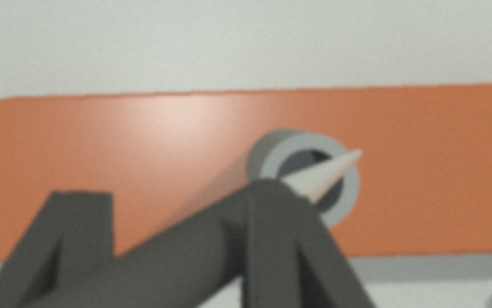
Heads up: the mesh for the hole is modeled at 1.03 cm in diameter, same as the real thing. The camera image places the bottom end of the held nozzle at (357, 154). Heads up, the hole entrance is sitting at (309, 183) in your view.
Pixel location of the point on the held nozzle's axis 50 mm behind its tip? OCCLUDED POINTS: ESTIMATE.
(251, 223)
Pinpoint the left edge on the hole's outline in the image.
(275, 183)
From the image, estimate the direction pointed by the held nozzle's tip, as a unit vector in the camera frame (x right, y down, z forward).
[0.33, -0.20, 0.92]
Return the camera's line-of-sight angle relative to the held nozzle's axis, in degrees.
15°
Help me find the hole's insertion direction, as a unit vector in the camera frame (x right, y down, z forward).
[0.00, -0.10, 1.00]
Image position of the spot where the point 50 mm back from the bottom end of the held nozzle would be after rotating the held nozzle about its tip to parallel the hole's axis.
(423, 173)
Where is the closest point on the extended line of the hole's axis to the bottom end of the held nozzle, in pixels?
(323, 191)
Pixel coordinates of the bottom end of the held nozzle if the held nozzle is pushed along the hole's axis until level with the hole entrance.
(340, 148)
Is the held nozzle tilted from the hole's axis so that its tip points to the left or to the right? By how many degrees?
Right, 19°
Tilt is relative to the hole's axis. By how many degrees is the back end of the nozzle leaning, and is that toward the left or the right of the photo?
19°, toward the left.
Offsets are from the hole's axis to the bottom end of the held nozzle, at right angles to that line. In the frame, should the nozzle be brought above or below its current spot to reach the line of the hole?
Below
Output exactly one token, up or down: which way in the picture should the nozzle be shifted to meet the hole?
down
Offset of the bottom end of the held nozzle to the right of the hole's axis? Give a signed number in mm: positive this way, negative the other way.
+4.5
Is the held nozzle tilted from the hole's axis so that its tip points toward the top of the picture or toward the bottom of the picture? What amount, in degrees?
Up, 6°
